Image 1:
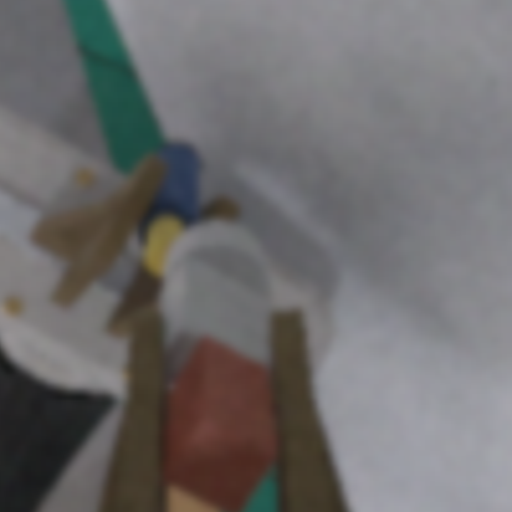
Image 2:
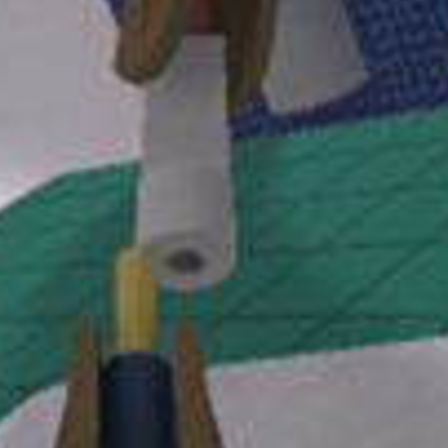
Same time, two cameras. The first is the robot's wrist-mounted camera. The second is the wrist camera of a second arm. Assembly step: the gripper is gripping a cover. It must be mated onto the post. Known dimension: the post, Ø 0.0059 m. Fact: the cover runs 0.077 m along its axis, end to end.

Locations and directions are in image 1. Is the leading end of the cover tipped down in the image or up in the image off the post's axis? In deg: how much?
4° up

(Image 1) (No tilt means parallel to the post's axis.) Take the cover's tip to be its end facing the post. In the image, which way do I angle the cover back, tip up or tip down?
Tip down

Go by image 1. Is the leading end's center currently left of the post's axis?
No

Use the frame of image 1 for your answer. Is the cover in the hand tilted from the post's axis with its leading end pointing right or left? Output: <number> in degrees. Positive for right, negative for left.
0

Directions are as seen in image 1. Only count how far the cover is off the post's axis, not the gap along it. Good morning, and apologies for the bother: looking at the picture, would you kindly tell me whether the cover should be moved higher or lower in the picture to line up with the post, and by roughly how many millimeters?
Higher, by 1.8 mm
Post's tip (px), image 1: (163, 258)
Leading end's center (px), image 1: (216, 270)
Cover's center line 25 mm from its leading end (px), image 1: (217, 319)
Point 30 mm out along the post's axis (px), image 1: (156, 303)
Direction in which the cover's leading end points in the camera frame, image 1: [-0.03, -0.26, 0.96]
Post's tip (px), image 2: (135, 255)
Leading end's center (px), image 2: (185, 262)
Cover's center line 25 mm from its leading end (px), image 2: (184, 145)
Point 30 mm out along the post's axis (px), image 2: (133, 123)
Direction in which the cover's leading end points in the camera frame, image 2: [-0.01, 0.81, -0.58]
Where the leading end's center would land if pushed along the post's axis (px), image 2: (185, 265)
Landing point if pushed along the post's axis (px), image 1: (216, 269)

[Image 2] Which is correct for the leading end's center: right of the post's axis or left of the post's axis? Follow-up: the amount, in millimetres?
8.0 mm right

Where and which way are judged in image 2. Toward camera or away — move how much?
2.8 mm toward the camera.

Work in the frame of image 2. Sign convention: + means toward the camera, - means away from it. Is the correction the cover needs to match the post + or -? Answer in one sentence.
The correction is +.
